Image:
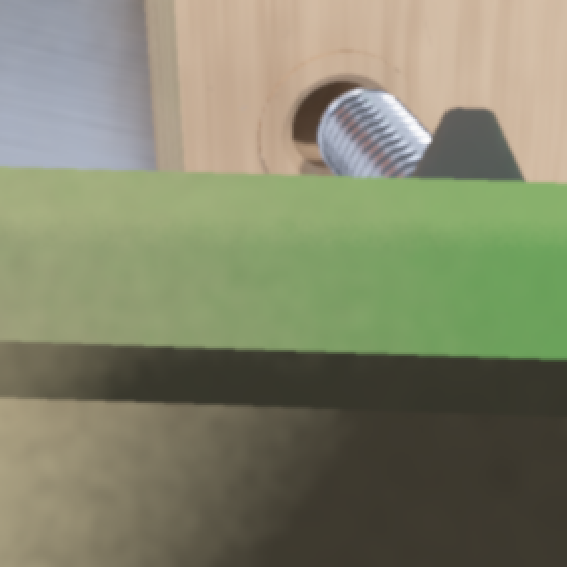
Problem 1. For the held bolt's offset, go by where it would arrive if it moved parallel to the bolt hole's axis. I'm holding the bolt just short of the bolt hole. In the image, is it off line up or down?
up
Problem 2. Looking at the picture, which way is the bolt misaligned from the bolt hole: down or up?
Up
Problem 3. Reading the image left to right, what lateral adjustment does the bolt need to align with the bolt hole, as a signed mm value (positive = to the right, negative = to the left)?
-2 mm
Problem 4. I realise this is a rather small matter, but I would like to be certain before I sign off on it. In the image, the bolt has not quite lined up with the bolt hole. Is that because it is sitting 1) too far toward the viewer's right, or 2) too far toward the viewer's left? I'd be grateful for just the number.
1
